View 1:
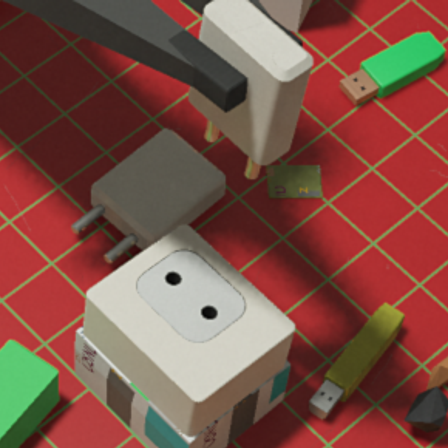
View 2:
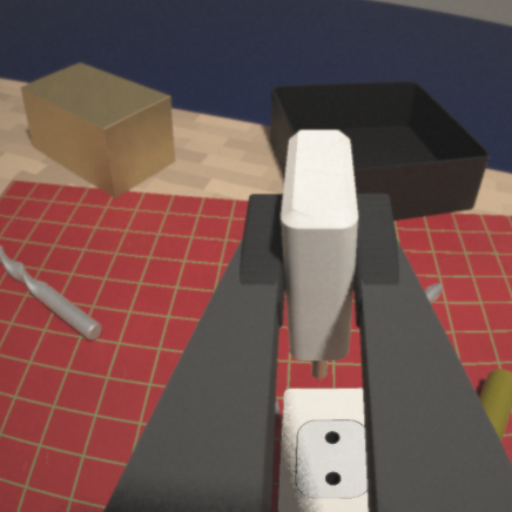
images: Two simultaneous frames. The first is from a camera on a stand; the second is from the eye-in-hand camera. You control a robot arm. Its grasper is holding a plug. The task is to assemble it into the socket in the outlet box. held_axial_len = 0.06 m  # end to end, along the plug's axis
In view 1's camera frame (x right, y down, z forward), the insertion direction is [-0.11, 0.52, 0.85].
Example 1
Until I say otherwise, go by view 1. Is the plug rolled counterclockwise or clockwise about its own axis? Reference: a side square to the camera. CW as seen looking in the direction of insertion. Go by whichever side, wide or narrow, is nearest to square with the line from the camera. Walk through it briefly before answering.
Across its tip, its midline runs from [206, 133] to [255, 178]
Square to the camera, that would run from [196, 148] to [265, 163]
So it's rolled about 36° clockwise
So: clockwise
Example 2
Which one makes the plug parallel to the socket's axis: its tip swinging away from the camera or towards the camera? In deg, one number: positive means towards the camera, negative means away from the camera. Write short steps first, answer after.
If it were straight, the plug would be seen about 39° from end-on
It's seen about 38° from end-on
Its tail end leans 39 - 38 = 1° towards the camera, so its tip points away from the camera
So: 1
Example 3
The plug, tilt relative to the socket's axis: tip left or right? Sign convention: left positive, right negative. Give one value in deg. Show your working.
Tip at [231, 156]
50 mm back along its center line: [254, 54]
If it were straight, that would be at [252, 52]
The difference has a component of 2.0 px right
At about 3.33 px/mm, that's 2.0 / 3.33 = 0.6 mm
Its tail end leans asin(0.6 / 50) = 1° that way, so its tip points left
So: 1
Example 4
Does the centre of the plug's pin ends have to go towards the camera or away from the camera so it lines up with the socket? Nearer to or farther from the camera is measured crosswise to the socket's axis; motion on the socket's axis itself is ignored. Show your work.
View 1: tip at [231, 156], socket at [191, 295]
View 2: tip at [319, 346], socket at [332, 457]
Let g be the gap along the axis, d the offset away from view 1's camera, and s the offset to the right in view 1
s ≈ 3.9 mm
In view 1 it looks 46.8 mm out along the axis: 0.56 g + 0.83 d = 46.8
In view 2 it looks 31.9 mm out along the axis: 0.41 g - 0.59 d + 0.69 s = 31.9
Solving: g = 77.3 mm, d = 4.2 mm
So: towards
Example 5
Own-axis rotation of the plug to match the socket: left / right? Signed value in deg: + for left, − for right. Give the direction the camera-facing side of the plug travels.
0
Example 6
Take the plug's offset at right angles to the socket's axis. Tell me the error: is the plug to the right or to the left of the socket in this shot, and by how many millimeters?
To the right, 3.9 millimeters
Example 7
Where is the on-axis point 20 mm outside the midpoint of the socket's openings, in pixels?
[197, 263]
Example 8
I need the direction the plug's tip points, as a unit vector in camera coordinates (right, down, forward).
[-0.12, 0.51, 0.85]
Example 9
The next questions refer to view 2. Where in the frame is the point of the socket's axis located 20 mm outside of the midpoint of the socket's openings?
[333, 436]
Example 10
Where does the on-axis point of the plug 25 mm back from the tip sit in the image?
[319, 285]
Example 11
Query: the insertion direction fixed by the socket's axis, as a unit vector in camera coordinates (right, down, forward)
[0.00, 0.85, 0.53]
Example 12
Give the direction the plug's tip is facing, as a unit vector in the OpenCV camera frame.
[0.00, 0.86, 0.52]
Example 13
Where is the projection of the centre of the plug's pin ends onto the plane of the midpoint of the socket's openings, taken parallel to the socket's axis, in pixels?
[319, 456]
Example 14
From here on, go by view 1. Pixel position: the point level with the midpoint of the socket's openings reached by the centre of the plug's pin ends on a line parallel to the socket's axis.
[203, 289]
